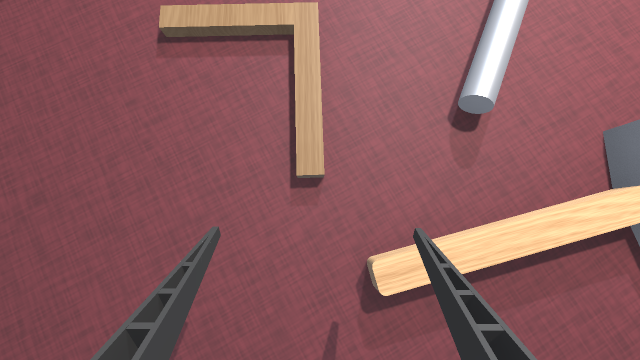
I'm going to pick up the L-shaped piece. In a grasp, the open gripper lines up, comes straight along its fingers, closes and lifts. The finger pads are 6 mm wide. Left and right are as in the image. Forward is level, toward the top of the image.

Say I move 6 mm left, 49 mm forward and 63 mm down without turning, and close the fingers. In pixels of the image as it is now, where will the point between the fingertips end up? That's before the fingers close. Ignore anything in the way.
(309, 163)

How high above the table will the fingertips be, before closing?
12 mm

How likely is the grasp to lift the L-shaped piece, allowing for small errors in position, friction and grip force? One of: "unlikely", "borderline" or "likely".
borderline

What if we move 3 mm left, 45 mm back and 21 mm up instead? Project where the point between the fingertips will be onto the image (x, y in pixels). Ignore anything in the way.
(308, 357)

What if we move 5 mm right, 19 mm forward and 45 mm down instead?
(324, 200)

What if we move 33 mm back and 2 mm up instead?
(317, 305)

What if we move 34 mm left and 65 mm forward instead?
(252, 105)

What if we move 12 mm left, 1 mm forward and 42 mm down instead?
(298, 227)

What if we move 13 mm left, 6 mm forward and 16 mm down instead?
(292, 220)

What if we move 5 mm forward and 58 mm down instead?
(317, 222)
